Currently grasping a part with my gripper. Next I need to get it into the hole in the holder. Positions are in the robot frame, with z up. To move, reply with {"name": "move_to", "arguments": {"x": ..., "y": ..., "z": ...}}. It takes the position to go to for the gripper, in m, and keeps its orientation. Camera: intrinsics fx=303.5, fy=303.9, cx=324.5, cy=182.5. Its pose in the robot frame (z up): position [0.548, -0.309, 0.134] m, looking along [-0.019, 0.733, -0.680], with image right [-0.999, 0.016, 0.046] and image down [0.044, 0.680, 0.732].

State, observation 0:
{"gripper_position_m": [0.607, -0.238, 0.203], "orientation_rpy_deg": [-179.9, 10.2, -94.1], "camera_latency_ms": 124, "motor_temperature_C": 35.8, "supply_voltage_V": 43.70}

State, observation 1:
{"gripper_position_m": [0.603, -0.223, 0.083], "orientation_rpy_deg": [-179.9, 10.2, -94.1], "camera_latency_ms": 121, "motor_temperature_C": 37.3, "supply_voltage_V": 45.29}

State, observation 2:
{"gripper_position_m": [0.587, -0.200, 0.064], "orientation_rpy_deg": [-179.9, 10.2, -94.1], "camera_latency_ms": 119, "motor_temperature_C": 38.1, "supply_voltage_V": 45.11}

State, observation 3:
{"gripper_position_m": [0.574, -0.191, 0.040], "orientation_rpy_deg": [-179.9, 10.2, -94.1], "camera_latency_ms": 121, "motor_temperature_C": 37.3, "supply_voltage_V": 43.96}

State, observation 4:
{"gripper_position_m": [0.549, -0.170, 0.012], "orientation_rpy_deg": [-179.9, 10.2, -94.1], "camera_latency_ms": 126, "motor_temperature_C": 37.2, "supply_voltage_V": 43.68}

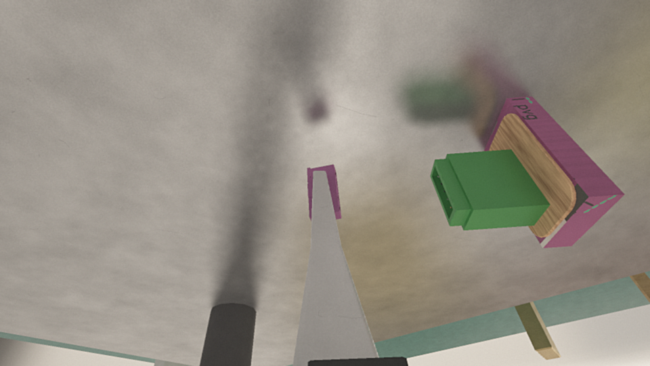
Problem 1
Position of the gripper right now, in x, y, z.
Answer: [0.549, -0.170, 0.012]
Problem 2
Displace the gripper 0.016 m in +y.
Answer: {"name": "move_to", "arguments": {"x": 0.549, "y": -0.154, "z": 0.012}}
